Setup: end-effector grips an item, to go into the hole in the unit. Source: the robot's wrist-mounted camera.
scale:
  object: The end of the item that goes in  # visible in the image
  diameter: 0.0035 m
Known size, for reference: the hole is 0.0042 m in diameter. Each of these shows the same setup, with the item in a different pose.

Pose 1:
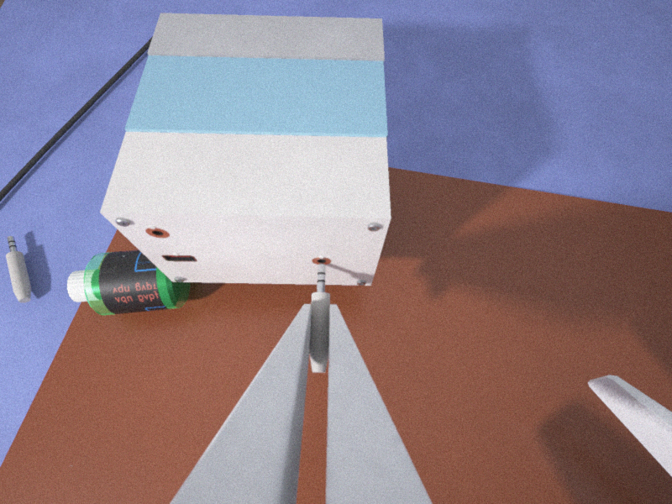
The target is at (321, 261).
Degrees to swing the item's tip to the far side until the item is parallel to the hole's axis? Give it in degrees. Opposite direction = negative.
3
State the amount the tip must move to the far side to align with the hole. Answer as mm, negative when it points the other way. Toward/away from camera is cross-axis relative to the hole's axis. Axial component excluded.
-1.3
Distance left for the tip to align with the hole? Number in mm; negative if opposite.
0.1
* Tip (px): (321, 264)

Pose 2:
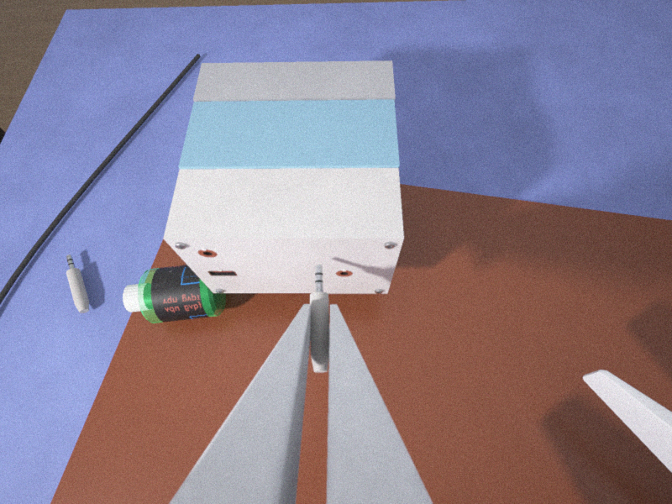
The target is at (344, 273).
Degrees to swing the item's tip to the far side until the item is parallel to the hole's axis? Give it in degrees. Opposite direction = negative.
1
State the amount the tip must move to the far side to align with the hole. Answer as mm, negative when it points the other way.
23.6
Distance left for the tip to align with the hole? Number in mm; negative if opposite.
-12.4
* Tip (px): (318, 265)

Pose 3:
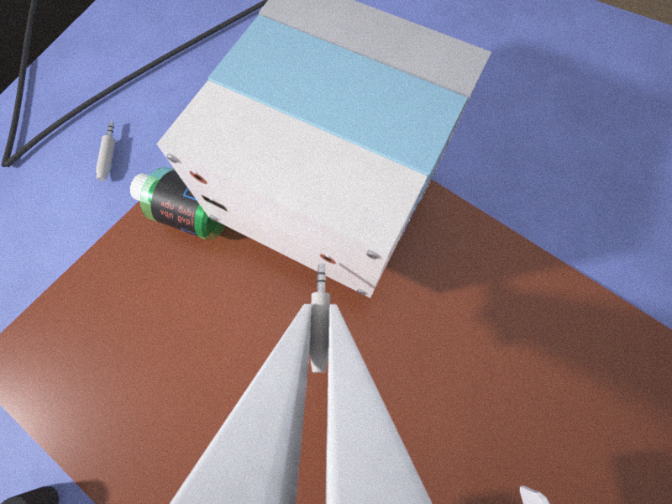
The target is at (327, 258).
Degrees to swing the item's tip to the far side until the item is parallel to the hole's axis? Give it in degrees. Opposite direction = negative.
-7
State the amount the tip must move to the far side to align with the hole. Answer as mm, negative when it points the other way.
6.2
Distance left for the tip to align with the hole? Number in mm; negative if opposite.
-1.2
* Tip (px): (321, 264)

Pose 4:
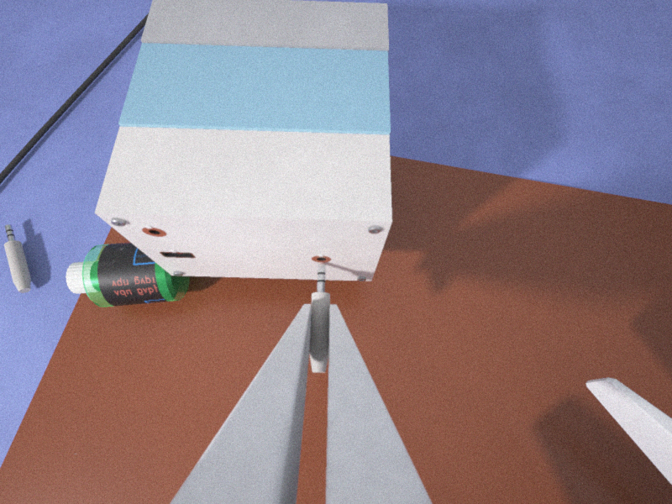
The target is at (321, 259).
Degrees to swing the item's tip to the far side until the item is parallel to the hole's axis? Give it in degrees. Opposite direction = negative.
0
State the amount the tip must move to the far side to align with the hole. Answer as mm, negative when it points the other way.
-3.7
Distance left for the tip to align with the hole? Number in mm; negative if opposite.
0.3
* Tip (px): (321, 264)

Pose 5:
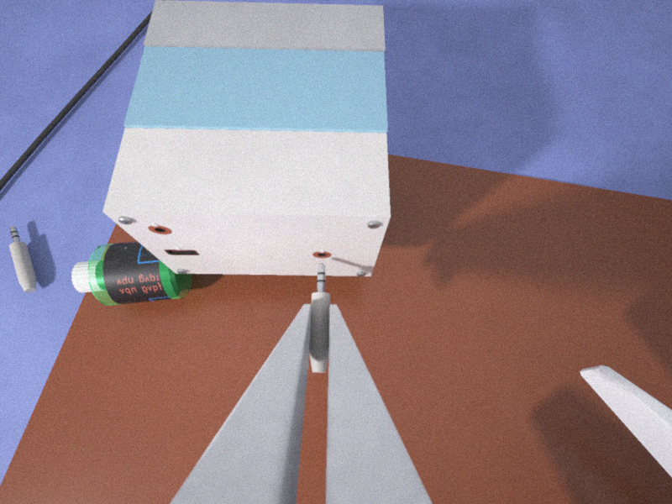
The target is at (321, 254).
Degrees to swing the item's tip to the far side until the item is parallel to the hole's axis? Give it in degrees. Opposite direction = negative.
0
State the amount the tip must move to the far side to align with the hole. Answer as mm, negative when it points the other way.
0.0
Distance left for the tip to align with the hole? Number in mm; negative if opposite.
0.0
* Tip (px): (321, 264)

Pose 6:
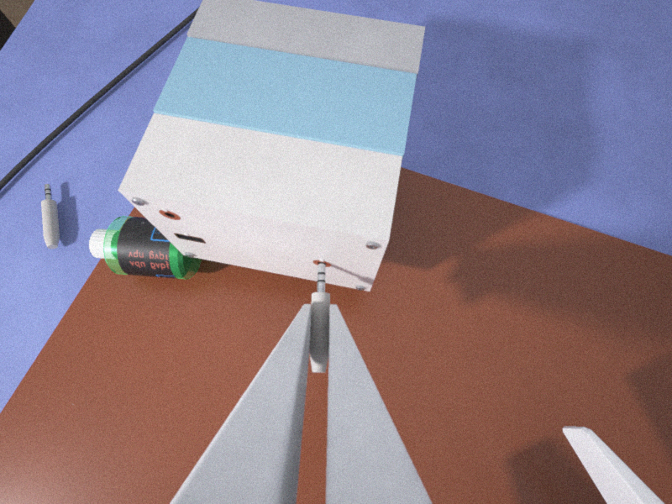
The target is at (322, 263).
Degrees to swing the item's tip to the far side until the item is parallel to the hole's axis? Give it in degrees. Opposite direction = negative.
-2
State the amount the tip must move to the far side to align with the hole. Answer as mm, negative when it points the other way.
3.4
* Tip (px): (321, 264)

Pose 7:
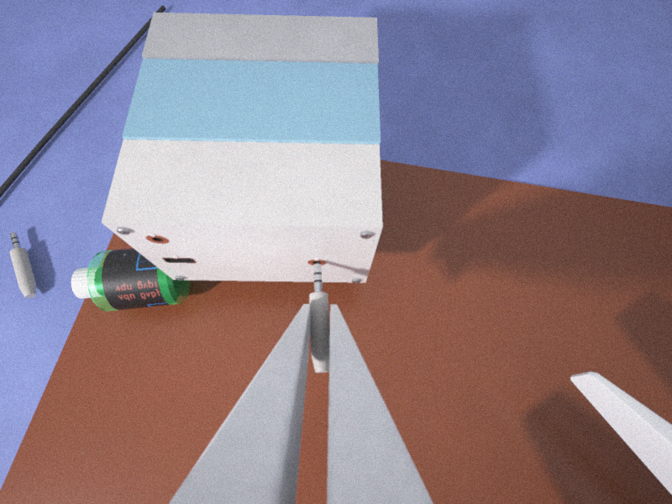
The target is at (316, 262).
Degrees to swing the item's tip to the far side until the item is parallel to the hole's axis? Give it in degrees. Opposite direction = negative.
0
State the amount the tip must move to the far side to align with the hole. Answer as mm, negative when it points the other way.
4.2
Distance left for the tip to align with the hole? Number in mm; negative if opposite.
0.2
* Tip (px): (317, 264)
